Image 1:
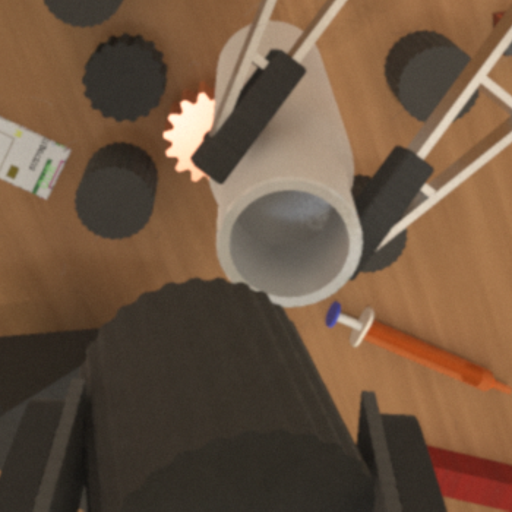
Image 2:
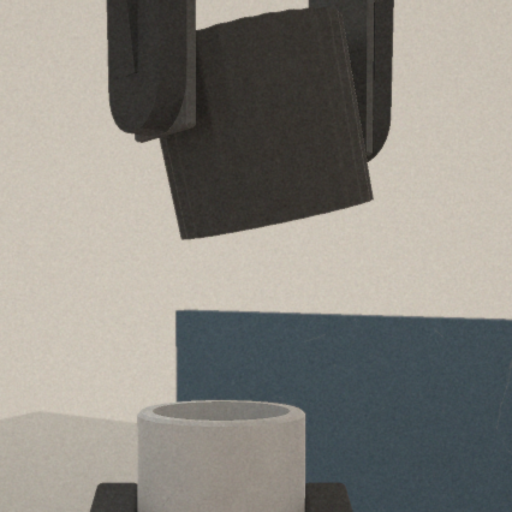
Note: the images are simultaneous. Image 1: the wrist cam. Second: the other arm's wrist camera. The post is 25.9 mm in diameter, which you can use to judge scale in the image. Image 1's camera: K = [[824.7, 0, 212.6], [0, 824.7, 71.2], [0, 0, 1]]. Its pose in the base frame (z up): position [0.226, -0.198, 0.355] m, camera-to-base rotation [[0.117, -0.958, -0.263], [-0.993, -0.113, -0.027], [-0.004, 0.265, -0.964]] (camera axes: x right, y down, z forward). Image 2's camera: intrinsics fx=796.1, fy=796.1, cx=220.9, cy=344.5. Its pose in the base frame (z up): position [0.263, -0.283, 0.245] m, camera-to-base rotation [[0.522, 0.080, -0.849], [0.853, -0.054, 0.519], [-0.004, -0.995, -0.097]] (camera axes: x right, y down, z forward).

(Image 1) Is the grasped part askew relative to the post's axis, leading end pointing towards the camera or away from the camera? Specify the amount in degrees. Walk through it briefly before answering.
If it were straight, the grasped part would be seen about 38° from end-on
It's seen about 40° from end-on
Its rear end leans 40 - 38 = 2° away from the camera, so its leading end points towards the camera
Answer: towards, 2°

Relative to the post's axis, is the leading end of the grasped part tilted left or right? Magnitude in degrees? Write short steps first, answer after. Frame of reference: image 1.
Leading end at [192, 377]
20 mm back along its center line: [223, 485]
If it were straight, that would be at [183, 485]
The difference has a component of 40.2 px right
At about 8.27 px/mm, that's 40.2 / 8.27 = 4.9 mm
Its rear end leans asin(4.9 / 20) = 14° that way, so its leading end points left
Answer: left, 14°

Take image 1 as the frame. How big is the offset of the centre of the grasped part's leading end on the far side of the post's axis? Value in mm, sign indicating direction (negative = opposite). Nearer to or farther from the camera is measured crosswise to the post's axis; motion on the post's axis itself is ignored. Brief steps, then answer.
Image 1: leading end at [192, 377], post at [289, 244]
Image 2: leading end at [276, 219], post at [221, 410]
Let g be the gap along the axis, d the offset away from image 1's camera, and s the offset to the right in image 1
s ≈ -15.4 mm
In image 1 it looks 17.2 mm out along the axis: 0.49 g + 0.87 d + 0.09 s = 17.2
In image 2 it looks 32.2 mm out along the axis: 0.99 g + 0.11 d - 0.09 s = 32.2
Solving: g = 30.7 mm, d = 4.1 mm
Answer: 4.1
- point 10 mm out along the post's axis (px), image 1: [292, 274]
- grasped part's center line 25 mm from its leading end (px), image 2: [246, 67]
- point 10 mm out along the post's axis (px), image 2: [221, 345]
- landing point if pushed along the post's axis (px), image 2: [275, 399]
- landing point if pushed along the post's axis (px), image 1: [202, 266]

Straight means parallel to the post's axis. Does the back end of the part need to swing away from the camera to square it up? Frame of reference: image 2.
Yes

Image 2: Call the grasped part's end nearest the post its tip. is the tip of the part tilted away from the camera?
yes
